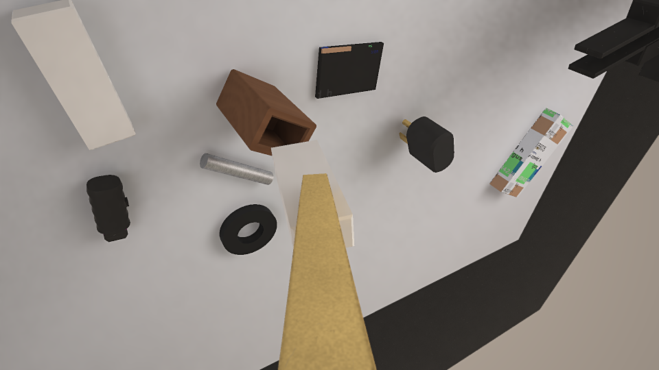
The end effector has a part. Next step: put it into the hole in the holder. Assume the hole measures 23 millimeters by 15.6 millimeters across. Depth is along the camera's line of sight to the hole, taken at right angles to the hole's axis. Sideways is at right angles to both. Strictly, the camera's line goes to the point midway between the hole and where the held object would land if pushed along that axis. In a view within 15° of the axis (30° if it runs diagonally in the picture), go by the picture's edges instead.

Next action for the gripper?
Swing the part's tail end 11° to the right and 15° further from the camera, pivoting on its tip. Twist it 36° clockwise, as seen from its tail end. Shift the part 2.3 mm to the right and 1.1 mm nearer to the camera. Then push it straight in.
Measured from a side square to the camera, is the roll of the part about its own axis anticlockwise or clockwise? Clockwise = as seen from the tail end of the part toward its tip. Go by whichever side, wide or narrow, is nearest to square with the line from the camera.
clockwise
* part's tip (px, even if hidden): (295, 156)
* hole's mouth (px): (284, 136)
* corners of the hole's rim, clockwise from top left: (272, 117), (307, 129), (294, 154), (259, 144)
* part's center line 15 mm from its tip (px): (300, 171)
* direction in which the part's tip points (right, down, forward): [-0.23, -0.53, 0.82]
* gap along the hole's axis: 15.8 mm
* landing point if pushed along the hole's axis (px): (281, 141)
